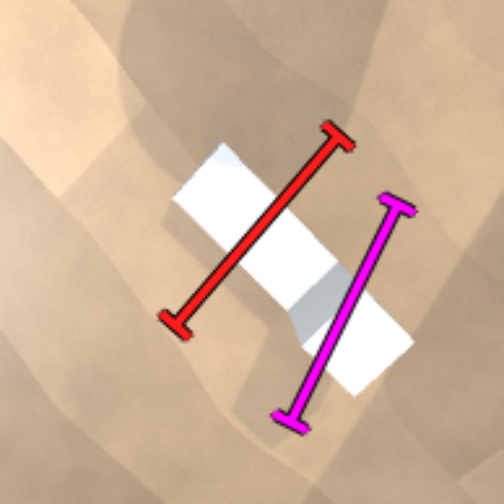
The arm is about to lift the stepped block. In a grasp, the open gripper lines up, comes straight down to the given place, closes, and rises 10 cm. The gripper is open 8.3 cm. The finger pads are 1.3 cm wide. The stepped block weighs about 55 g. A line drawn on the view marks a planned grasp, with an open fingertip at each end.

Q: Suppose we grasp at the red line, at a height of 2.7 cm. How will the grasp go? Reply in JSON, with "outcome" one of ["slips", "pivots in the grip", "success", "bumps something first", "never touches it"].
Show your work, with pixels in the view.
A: Open fingertips: (175, 325) and (338, 136)
Way in: clear.
Between the pads: nothing. They close 1.2 cm short of it.
Answer: {"outcome": "never touches it"}
